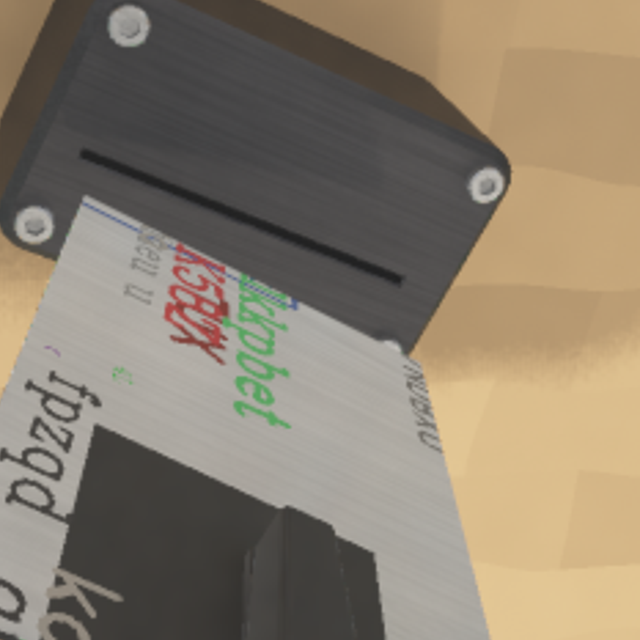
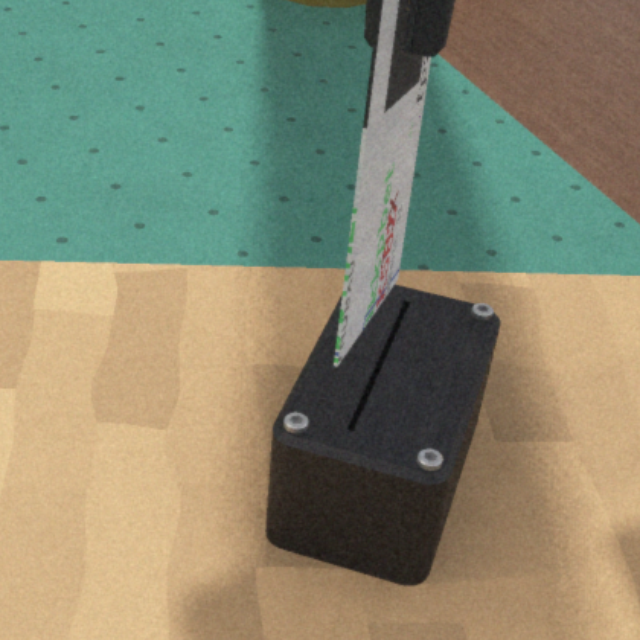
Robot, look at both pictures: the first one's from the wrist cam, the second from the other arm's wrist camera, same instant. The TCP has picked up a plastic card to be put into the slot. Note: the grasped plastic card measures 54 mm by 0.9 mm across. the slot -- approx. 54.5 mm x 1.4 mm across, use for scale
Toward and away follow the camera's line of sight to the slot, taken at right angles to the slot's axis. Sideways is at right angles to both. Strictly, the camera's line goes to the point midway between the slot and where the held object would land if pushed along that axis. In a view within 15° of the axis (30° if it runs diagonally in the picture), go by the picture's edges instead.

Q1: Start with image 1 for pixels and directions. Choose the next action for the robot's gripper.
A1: Swing the plastic card's back end 9° right and 7° away from the camera, pivoting on its tip. Move the plastic card 2.8 mm right and 3.5 mm towards the camera. Then push it straight in.

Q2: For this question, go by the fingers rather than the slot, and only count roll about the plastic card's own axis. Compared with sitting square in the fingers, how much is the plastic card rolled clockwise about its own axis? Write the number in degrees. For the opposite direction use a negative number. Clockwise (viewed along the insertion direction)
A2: 0
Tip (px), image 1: [255, 282]
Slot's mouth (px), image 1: [250, 221]
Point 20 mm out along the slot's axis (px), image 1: [277, 281]
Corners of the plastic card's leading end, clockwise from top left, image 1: [94, 199], [412, 357], [409, 362], [91, 204]
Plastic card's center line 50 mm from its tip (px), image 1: [251, 479]
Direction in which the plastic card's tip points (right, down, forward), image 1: [0.00, -0.34, 0.94]
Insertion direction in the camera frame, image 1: [-0.19, -0.39, 0.90]
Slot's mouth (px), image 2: [380, 360]
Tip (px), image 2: [368, 319]
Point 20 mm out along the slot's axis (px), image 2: [390, 295]
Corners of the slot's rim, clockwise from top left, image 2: [404, 301], [409, 302], [354, 427], [348, 425]
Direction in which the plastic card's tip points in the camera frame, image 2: [-0.09, 0.86, 0.51]
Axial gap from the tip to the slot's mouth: 11.7 mm
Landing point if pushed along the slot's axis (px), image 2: [363, 357]
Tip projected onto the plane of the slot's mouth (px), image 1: [241, 247]
